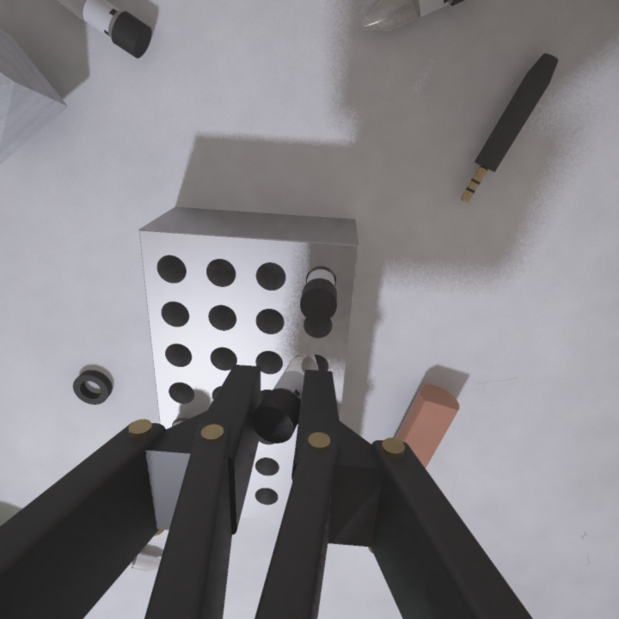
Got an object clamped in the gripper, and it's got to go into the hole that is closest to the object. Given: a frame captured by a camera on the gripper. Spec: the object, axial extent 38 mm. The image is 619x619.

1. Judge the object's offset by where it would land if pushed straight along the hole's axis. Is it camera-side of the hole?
No.

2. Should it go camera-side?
Yes.

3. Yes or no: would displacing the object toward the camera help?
Yes

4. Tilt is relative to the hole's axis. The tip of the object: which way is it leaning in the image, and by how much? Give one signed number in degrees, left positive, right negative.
-12°

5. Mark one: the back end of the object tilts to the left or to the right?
left

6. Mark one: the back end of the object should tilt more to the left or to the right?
right

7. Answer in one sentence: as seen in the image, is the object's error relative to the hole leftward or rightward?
Its error is leftward.

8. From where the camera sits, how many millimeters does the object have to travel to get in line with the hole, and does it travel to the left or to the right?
1.3 mm, to the right

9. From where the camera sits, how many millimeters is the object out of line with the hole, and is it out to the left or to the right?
1.3 mm, to the left
